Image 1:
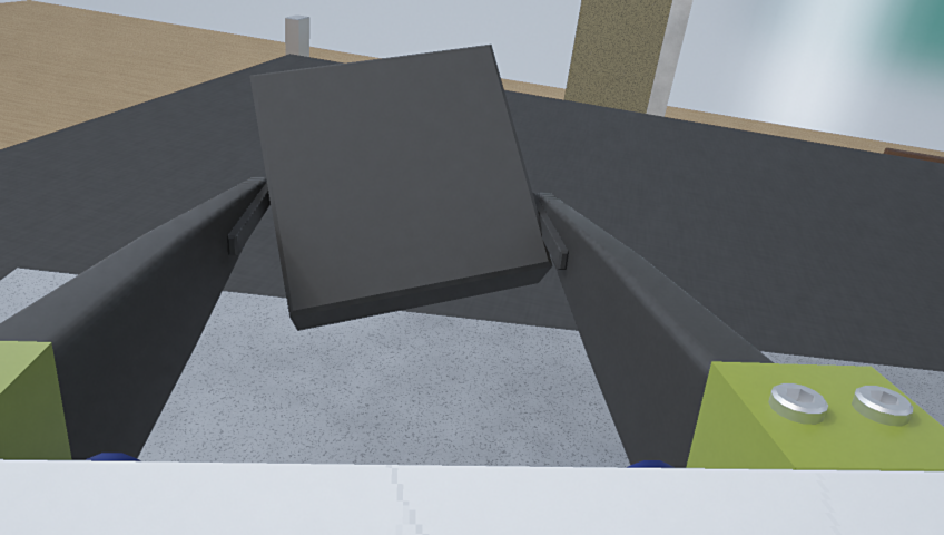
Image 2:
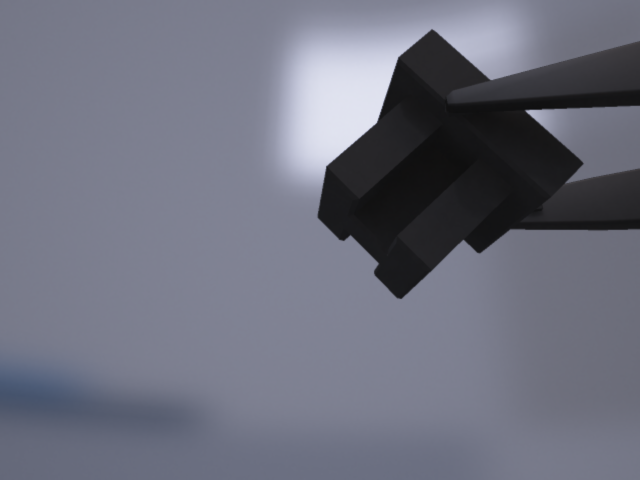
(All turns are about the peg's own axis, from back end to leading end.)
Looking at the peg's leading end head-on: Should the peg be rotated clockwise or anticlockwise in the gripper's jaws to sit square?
anticlockwise
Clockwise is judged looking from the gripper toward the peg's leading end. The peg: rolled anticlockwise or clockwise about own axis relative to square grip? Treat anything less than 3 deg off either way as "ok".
anticlockwise
